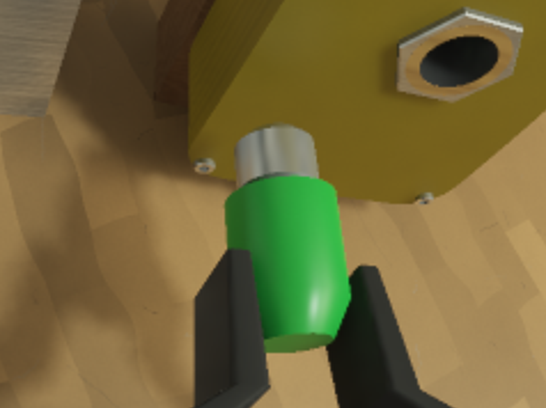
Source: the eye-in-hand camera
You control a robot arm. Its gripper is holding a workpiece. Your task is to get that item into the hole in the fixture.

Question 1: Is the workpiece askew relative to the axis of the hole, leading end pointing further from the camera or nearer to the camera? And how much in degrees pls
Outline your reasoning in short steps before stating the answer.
If it were straight, the workpiece would be seen about 58° from end-on
It's seen about 60° from end-on
Its back end leans 60 - 58 = 2° further from the camera, so its leading end points nearer to the camera
Answer: 2° nearer
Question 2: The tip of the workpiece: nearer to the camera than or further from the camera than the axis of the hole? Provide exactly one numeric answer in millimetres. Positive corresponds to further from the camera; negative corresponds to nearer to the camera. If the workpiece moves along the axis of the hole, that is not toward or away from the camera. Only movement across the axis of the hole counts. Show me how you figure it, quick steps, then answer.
Leading end at (272, 137), hole at (459, 62)
Gap along the axis ≈ 7.2 mm
Pushed straight in, it lands at (270, 107)
Its miss has a component of 10.3 px further from the camera
Scale that way ≈ 2.92 px/mm
Offset = 10.3 / 2.92 = 3.5 mm
Answer: 3.5
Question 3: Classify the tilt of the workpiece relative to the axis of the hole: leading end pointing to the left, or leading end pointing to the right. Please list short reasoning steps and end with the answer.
Leading end at (272, 137)
30 mm back along its center line: (288, 283)
If it were straight, that would be at (280, 282)
The difference has a component of 7.3 px to the right
At about 5.67 px/mm, that's 7.3 / 5.67 = 1.3 mm
Its back end leans asin(1.3 / 30) = 2° that way, so its leading end points to the left
Answer: left
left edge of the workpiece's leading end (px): (245, 142)
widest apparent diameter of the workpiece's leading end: 55 px
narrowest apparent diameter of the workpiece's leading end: 28 px
